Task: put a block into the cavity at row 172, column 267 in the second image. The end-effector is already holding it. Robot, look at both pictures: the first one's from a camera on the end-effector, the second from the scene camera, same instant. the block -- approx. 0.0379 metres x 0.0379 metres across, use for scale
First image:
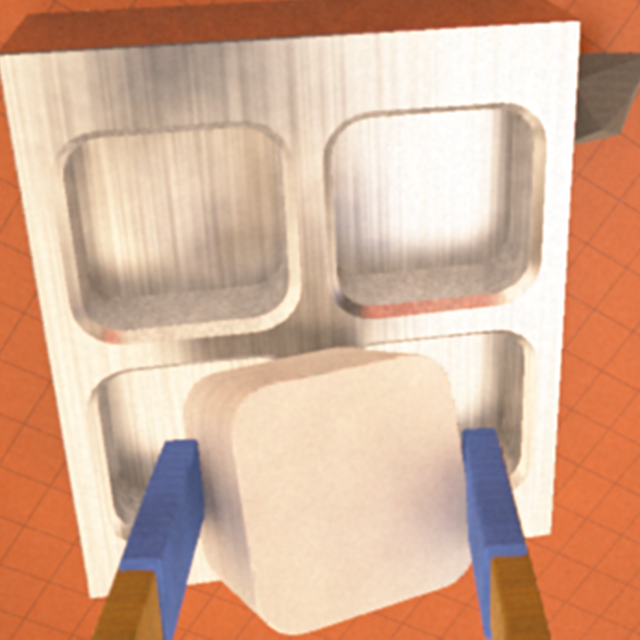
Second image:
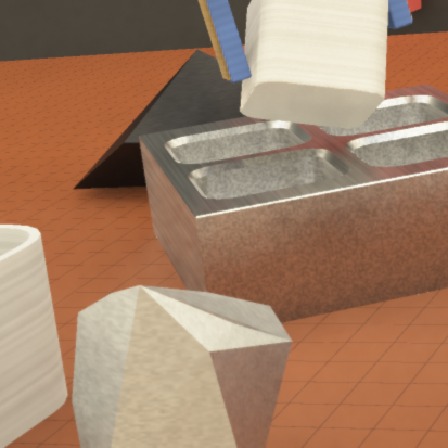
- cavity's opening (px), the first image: (204, 452)
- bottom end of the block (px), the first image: (291, 459)
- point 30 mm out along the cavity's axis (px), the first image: (205, 557)
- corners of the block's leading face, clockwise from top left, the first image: (177, 379), (367, 341), (397, 533), (208, 590)
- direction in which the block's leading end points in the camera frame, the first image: [-0.41, 0.11, 0.91]
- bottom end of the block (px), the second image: (311, 105)
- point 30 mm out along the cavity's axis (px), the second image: (253, 70)
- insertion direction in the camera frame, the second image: [0.13, 0.98, 0.17]
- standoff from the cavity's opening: 0.016 m
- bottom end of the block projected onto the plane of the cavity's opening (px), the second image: (318, 156)
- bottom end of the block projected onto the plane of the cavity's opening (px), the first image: (285, 412)

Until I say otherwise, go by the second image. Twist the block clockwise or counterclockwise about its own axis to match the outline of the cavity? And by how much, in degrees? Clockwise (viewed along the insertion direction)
0 degrees

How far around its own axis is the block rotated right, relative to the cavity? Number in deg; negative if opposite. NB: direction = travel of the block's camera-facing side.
0

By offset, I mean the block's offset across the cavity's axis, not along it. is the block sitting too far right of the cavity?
yes

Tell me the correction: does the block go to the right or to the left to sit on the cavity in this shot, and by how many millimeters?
To the left, 15 millimeters

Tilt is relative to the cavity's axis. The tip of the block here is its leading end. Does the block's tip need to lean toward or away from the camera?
It needs to lean away from the camera.

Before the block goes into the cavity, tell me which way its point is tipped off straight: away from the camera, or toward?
Toward

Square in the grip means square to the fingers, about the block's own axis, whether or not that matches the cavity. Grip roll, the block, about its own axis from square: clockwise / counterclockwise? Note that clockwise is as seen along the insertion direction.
counterclockwise

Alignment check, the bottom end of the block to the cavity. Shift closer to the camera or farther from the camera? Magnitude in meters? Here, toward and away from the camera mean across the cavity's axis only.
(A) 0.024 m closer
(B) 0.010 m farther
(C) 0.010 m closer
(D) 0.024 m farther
C

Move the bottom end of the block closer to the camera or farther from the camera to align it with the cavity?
closer
